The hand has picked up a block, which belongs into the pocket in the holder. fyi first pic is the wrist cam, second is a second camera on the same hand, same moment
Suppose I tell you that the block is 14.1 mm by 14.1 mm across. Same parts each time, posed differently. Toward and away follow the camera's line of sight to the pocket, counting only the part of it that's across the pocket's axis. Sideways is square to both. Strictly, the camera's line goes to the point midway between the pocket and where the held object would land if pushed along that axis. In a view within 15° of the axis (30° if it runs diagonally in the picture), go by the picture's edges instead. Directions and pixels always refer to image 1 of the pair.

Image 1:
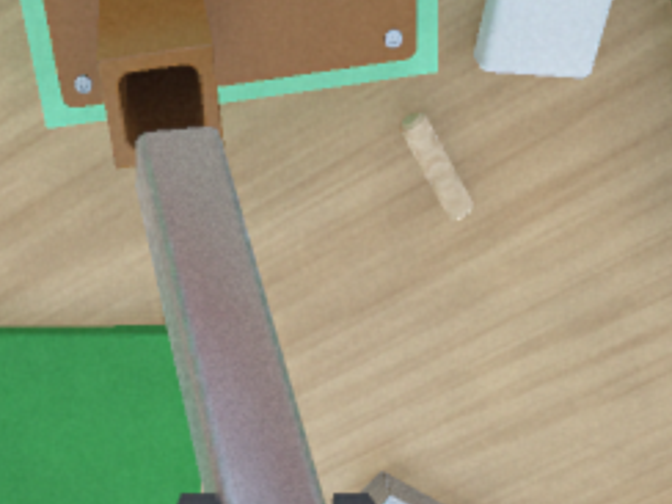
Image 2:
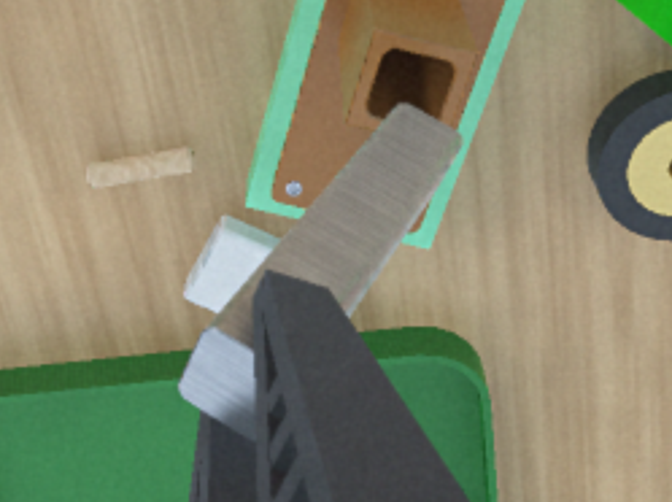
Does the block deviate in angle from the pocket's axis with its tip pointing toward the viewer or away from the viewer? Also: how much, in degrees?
toward, 21 deg
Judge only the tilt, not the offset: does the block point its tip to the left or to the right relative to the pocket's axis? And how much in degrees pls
left, 6 deg

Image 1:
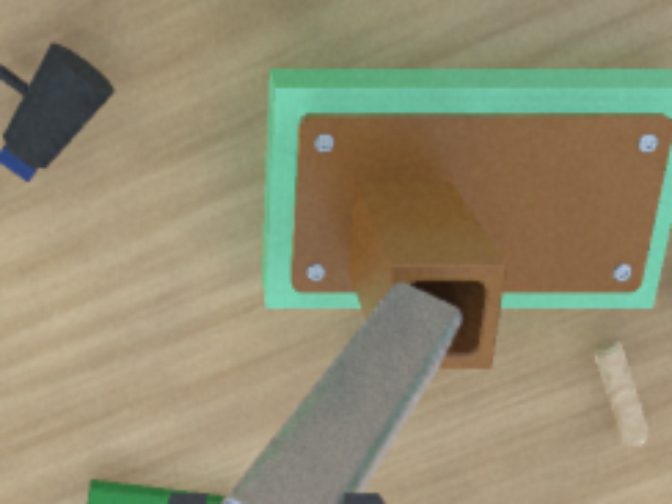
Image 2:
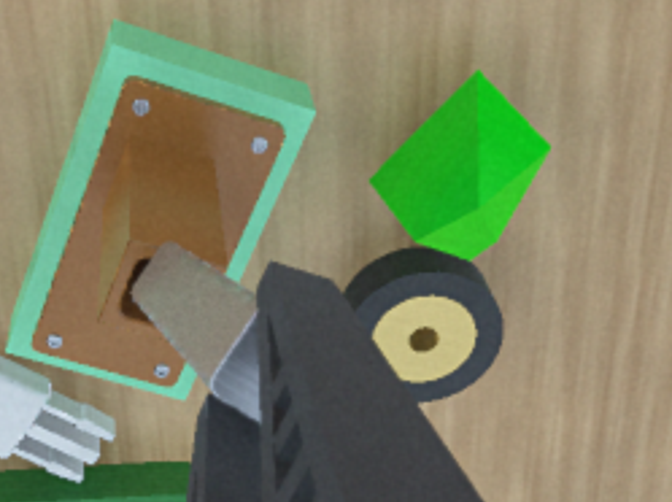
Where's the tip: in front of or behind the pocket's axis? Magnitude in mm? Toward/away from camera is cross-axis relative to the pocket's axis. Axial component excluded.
in front, 3 mm
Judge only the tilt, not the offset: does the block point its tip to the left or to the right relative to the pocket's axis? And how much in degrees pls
right, 22 deg

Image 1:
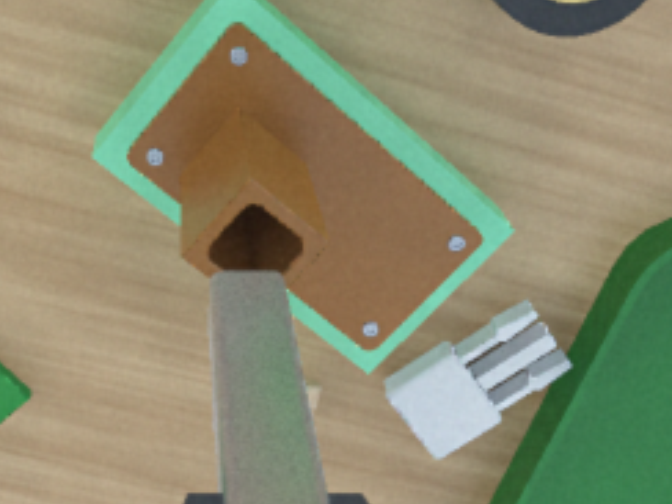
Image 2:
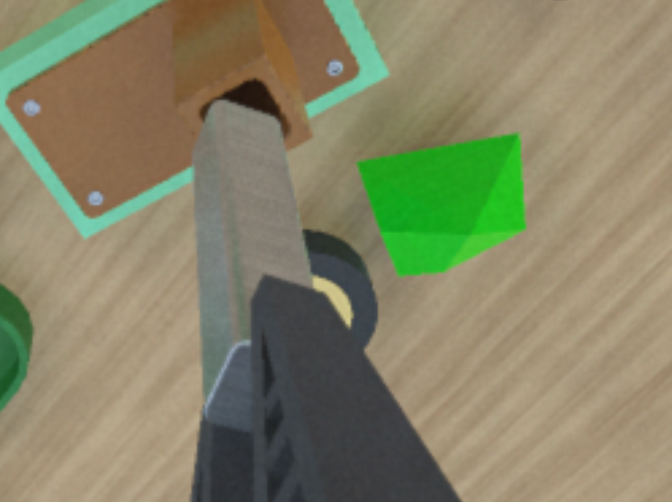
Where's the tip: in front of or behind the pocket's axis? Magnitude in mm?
behind, 4 mm
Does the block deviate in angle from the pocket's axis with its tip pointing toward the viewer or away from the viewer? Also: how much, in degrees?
0 deg
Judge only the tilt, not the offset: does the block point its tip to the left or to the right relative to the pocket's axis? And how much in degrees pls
0 deg

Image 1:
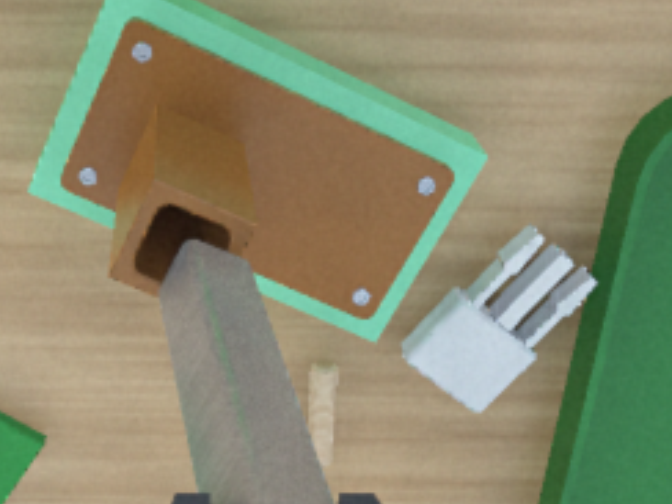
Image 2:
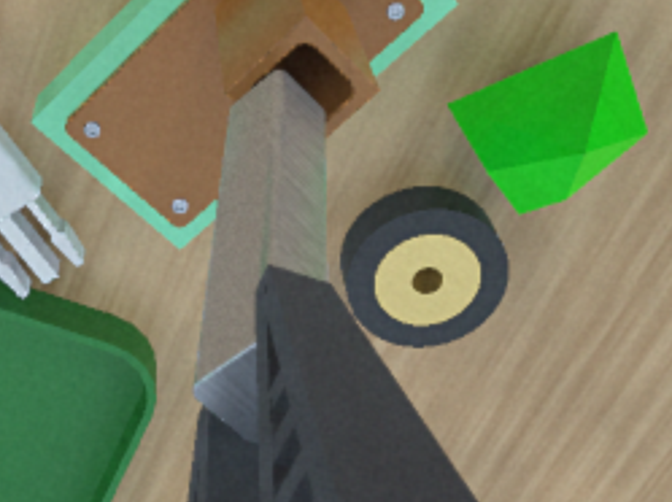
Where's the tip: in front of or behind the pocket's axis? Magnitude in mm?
behind, 4 mm
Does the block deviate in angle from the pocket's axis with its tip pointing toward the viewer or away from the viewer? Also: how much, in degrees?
toward, 5 deg
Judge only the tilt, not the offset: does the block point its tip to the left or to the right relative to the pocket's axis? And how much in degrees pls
left, 6 deg

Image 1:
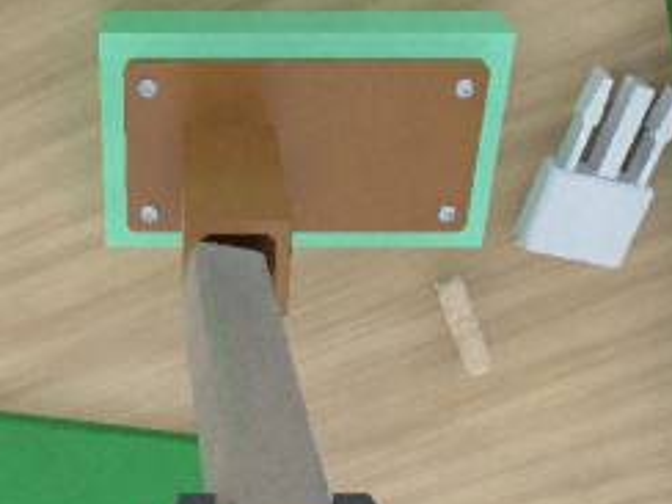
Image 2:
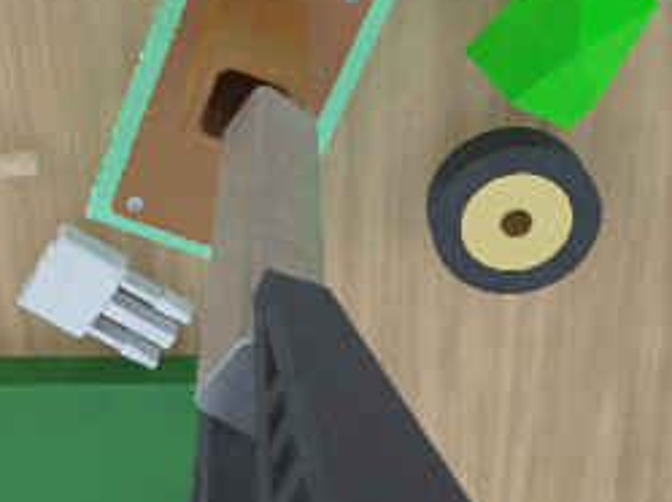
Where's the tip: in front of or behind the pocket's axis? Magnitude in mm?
in front, 5 mm
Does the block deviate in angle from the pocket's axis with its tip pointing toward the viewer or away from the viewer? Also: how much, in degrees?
0 deg
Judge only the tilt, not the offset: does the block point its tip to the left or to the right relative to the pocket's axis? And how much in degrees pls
left, 3 deg
